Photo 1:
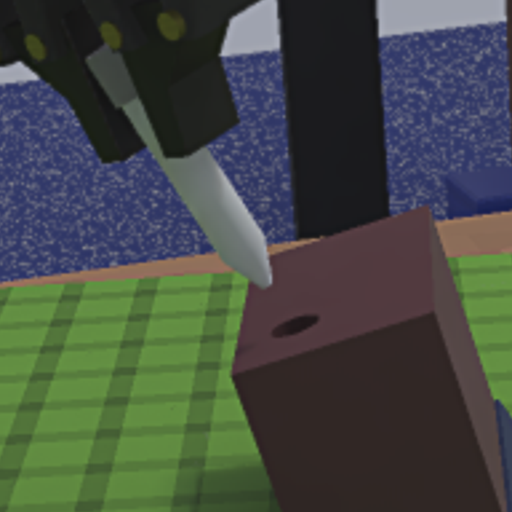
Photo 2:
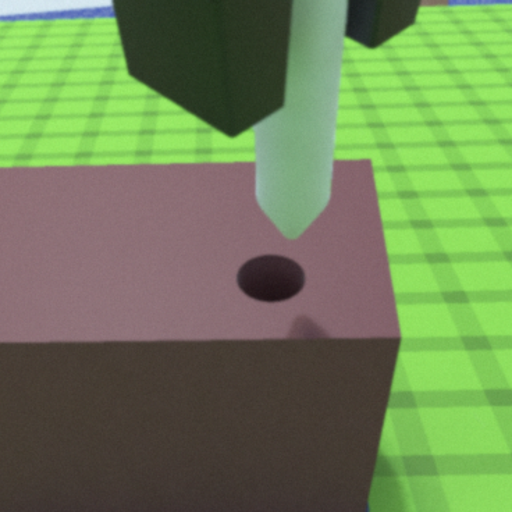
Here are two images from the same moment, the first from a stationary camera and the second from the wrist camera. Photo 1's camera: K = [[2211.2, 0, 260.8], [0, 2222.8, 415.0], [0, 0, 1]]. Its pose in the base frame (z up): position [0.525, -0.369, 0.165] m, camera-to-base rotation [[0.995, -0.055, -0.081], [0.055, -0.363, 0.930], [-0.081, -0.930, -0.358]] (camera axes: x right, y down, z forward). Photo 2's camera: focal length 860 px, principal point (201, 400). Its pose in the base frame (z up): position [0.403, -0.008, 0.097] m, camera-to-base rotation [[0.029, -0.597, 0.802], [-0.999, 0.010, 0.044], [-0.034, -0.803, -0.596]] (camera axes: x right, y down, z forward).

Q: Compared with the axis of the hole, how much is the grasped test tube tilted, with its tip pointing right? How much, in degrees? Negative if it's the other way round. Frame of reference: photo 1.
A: 13
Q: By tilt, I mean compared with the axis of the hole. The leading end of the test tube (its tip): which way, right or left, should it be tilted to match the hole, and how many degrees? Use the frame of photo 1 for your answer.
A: Left, 13°
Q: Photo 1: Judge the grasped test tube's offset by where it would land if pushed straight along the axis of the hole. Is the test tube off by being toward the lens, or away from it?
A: Toward the lens, 1.9 mm.
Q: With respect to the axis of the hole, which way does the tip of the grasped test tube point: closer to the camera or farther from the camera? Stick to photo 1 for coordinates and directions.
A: Closer
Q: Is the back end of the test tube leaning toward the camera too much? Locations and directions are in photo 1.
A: No
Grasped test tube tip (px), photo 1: (267, 285)
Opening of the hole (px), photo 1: (294, 325)
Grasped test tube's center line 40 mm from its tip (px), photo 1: (136, 84)
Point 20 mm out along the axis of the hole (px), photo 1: (256, 218)
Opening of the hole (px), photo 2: (270, 277)
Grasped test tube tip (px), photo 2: (291, 232)
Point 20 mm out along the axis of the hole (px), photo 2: (275, 143)
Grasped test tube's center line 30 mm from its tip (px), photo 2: (297, 24)
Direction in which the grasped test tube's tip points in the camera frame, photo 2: [0.08, 0.43, 0.90]
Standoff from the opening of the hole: 8.9 mm
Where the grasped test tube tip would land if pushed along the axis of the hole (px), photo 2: (288, 286)
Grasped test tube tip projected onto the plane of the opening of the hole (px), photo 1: (284, 333)
